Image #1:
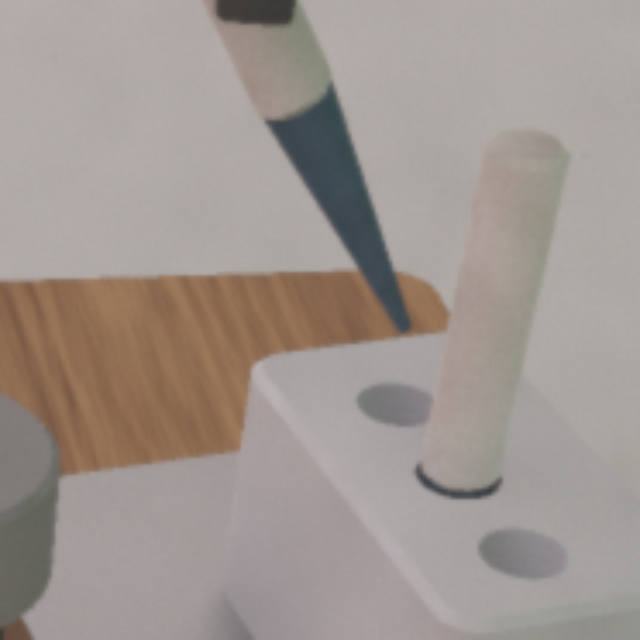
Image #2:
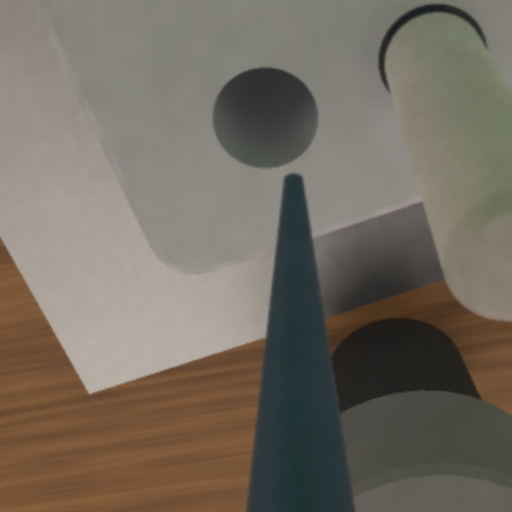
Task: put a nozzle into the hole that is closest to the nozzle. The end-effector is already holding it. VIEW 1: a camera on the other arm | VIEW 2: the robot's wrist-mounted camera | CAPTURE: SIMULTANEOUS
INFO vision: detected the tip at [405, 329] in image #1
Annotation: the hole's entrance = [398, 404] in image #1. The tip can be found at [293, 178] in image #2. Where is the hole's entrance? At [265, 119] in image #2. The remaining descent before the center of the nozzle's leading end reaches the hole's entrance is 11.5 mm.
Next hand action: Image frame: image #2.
Tilt the nozzle's rear end 31.5° toward the viewer, pivoting on its tip. Move the nozzle 2.5 mm to the left and 1.3 mm toward the viewer. Then push it straight in.
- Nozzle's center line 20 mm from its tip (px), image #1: [339, 187]
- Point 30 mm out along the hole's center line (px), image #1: [442, 171]
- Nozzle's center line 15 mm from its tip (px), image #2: [296, 332]
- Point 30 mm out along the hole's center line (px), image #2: [263, 266]
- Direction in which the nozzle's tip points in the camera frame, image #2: [-0.01, -0.88, 0.47]
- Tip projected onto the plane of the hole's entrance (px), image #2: [291, 131]
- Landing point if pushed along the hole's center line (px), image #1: [389, 414]

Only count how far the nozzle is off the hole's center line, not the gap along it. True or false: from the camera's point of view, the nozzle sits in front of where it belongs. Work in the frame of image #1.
True

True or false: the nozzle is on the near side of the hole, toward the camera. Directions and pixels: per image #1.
True
